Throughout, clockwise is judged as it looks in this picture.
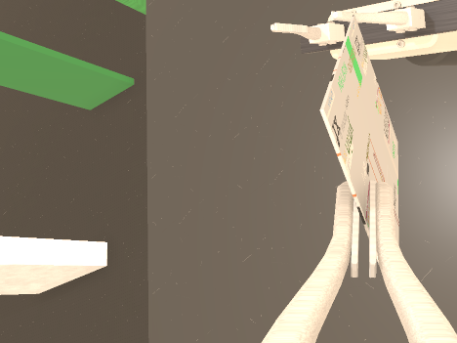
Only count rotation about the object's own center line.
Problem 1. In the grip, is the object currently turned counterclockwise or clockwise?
Counterclockwise
